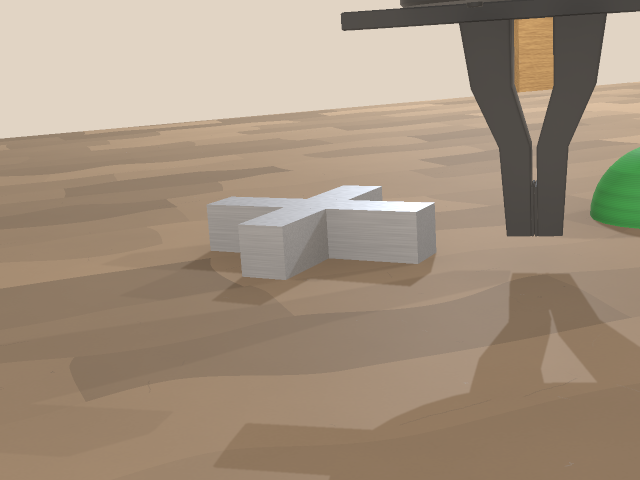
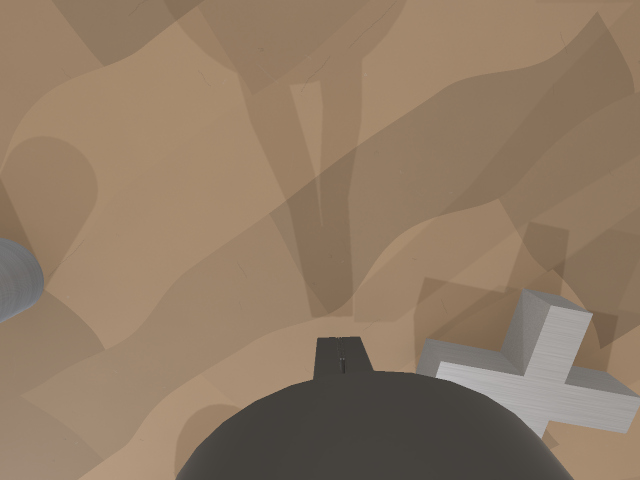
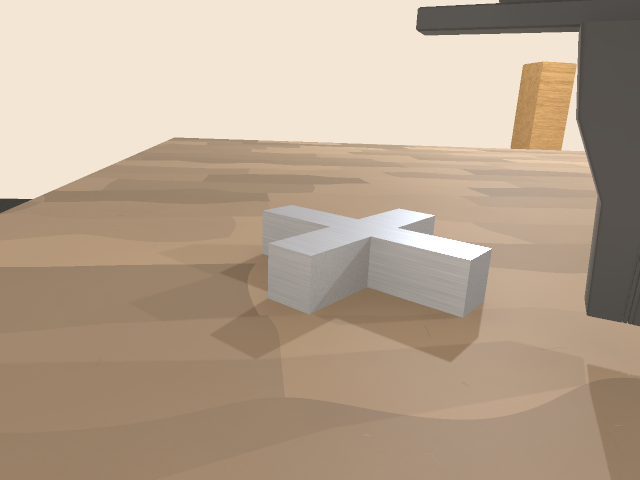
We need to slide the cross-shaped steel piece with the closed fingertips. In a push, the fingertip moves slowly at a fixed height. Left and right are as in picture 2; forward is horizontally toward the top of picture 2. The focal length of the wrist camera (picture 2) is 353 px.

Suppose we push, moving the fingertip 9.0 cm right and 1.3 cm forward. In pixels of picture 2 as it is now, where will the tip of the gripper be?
(556, 321)

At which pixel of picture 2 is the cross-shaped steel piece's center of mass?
(523, 384)

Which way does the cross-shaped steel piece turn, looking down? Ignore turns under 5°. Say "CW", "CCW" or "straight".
CW

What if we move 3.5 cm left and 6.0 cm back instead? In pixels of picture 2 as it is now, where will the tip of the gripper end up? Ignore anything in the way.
(260, 473)

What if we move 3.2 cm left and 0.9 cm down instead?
(264, 342)
